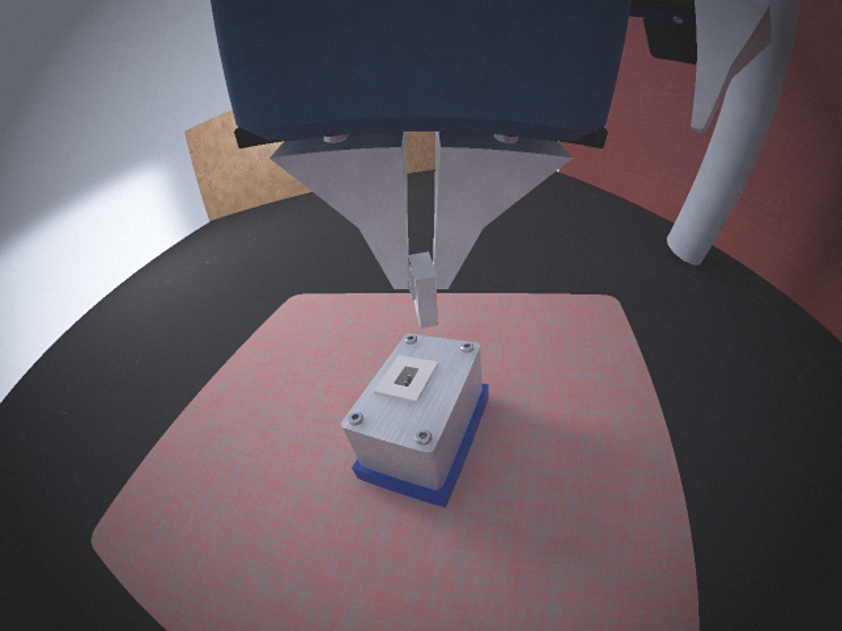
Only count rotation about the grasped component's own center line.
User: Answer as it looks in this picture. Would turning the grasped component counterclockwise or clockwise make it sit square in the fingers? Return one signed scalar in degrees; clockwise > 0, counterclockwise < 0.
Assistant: 11

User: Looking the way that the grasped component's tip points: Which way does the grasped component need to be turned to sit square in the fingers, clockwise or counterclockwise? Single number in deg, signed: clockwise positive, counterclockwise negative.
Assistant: 11

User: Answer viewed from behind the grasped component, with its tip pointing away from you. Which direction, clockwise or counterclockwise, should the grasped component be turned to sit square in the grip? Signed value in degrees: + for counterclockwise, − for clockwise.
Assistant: -11

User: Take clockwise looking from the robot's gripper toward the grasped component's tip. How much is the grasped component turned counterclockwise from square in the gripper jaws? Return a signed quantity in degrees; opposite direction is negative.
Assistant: 11
